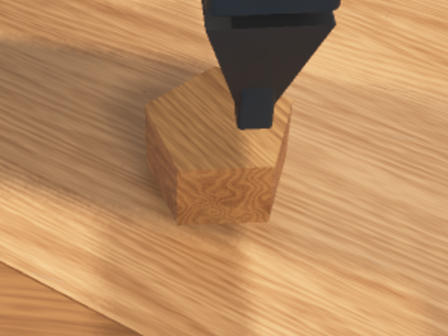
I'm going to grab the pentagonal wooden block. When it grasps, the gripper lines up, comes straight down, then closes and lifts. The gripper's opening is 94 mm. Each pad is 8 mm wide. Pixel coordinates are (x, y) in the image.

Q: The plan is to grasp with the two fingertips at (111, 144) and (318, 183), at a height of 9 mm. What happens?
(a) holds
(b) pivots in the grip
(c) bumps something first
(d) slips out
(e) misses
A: a
